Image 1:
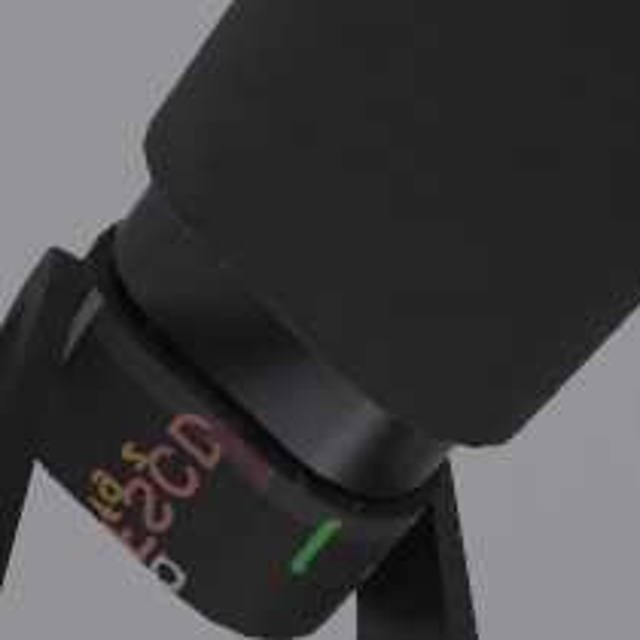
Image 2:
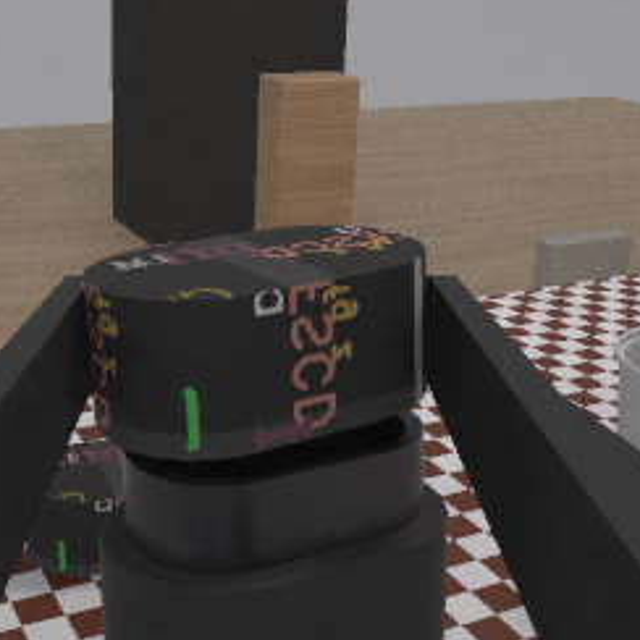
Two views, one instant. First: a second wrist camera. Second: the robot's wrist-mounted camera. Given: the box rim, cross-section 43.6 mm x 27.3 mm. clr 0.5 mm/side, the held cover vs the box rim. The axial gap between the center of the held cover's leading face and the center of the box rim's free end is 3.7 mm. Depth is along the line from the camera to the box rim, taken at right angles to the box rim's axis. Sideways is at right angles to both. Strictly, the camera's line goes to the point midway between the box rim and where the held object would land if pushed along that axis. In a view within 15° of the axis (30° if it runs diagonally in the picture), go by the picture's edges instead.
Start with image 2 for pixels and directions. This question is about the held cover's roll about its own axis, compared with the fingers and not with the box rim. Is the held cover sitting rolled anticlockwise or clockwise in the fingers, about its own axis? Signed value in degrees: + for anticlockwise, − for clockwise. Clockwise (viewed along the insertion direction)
29

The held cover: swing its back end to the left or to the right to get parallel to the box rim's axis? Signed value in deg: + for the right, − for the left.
2

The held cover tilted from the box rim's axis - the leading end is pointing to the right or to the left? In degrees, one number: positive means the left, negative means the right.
-2

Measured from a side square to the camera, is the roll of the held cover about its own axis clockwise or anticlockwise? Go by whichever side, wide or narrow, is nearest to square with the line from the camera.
Anticlockwise

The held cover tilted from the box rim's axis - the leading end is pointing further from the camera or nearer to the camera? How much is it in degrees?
1 degree further

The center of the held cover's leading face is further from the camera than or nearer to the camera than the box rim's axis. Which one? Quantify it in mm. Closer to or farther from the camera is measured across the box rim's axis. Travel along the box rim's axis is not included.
3.0 mm further
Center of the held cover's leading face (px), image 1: [273, 352]
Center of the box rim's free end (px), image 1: [278, 341]
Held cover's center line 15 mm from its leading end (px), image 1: [209, 439]
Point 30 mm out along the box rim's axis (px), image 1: [143, 507]
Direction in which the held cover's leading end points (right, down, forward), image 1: [0.54, -0.76, -0.37]
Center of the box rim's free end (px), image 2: [276, 432]
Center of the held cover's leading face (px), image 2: [264, 400]
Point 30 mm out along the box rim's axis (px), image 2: [274, 223]
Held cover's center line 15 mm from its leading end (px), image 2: [259, 299]
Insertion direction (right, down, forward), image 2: [0.01, 0.97, 0.23]
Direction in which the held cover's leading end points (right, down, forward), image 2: [0.04, 0.97, 0.24]
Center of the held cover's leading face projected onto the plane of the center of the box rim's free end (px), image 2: [264, 424]
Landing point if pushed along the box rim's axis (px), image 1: [291, 330]
